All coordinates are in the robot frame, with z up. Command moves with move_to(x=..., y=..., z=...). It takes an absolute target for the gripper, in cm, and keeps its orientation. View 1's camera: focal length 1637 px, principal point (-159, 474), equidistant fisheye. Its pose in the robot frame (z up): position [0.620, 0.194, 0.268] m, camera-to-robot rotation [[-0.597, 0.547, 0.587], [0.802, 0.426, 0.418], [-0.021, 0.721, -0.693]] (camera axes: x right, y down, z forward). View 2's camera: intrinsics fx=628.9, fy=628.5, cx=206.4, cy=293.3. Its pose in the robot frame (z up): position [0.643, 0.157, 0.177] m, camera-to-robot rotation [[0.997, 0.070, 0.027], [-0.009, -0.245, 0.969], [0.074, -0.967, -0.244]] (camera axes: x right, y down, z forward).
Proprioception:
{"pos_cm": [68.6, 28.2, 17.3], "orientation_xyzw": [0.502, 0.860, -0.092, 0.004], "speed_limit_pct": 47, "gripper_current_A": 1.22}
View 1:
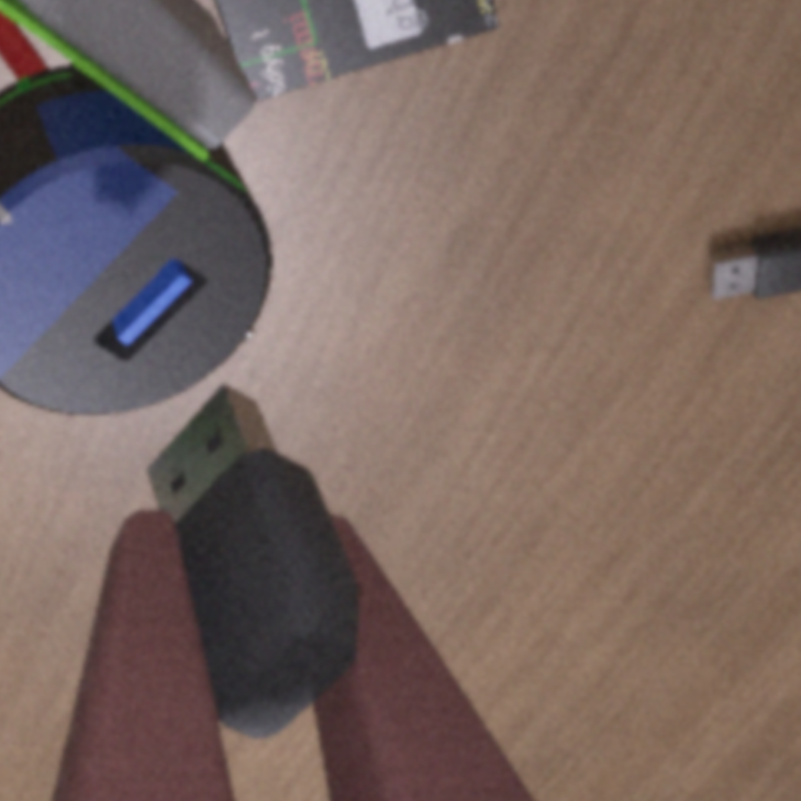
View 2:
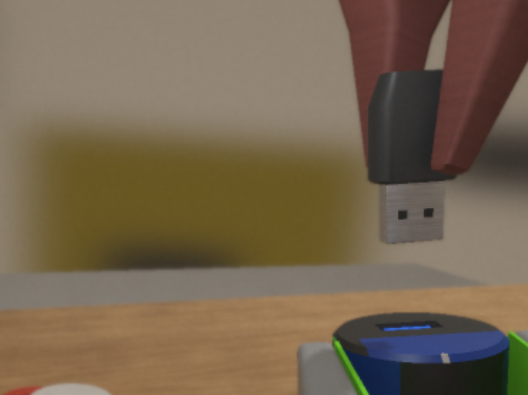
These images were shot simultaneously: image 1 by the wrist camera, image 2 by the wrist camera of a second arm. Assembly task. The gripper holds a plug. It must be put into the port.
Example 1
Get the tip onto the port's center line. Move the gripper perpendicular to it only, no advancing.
move_to(x=68.5, y=28.0, z=17.3)
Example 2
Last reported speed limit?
47%
